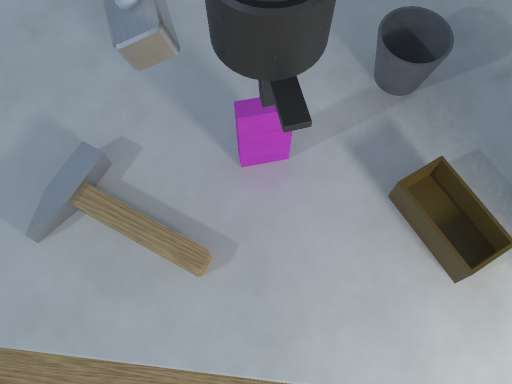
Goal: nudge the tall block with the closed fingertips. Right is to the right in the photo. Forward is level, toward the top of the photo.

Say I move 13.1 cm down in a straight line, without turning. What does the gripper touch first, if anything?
Nothing
